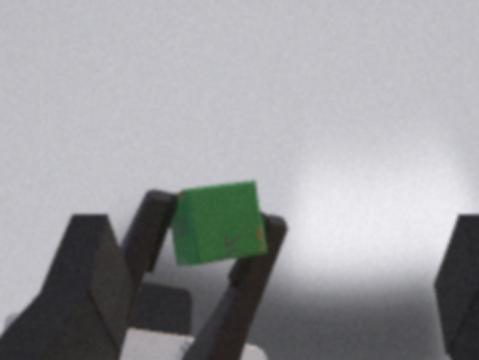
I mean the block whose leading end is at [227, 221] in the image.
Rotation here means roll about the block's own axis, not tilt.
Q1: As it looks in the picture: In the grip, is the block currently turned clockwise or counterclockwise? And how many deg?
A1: counterclockwise, 19.6°
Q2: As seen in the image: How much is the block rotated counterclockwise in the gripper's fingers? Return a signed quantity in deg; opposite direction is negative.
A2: 19.6
